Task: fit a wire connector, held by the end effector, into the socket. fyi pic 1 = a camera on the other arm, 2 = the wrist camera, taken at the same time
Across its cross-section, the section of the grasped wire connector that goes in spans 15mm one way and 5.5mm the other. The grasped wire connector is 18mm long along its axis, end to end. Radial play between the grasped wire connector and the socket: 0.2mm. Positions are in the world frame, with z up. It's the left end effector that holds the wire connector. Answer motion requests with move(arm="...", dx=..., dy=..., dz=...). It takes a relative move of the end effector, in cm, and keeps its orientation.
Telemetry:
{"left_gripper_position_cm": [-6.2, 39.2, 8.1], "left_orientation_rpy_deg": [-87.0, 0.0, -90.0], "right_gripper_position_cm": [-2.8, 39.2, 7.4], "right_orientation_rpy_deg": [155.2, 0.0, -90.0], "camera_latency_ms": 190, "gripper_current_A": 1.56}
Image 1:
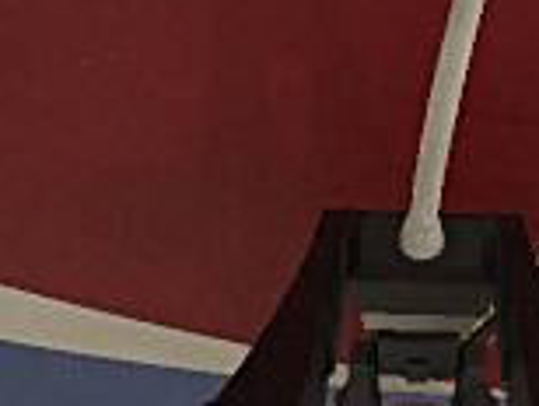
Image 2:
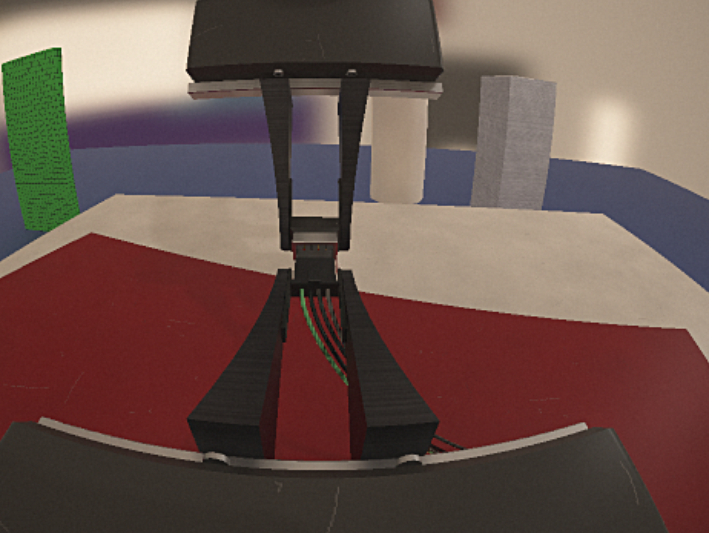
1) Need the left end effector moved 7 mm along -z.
move(arm="left", dx=0.0, dy=0.0, dz=-0.7)
